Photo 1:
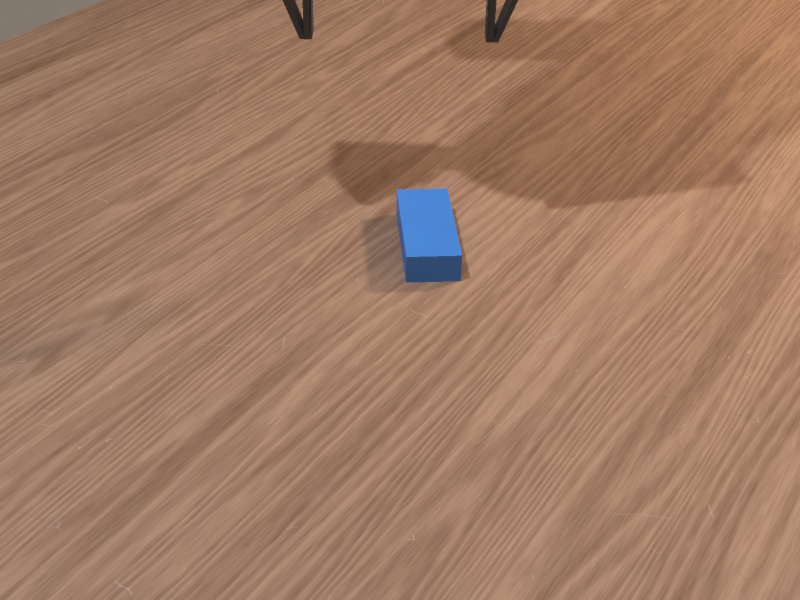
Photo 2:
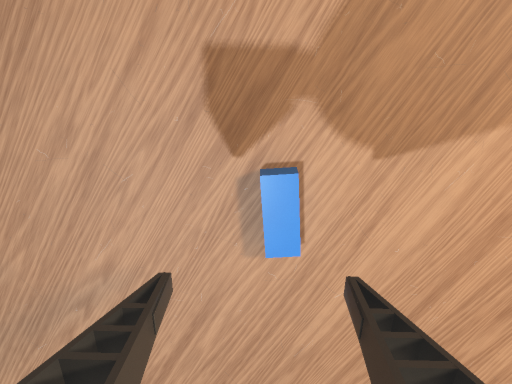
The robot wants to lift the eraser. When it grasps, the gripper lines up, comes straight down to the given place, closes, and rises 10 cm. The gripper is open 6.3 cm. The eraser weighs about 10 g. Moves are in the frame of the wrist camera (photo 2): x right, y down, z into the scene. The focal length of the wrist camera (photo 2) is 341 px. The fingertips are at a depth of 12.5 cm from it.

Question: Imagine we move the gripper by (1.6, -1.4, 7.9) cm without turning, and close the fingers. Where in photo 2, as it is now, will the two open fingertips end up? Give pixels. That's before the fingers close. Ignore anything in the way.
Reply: (231, 223) and (337, 225)

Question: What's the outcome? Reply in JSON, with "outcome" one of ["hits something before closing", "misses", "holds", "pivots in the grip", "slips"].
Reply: {"outcome": "holds"}
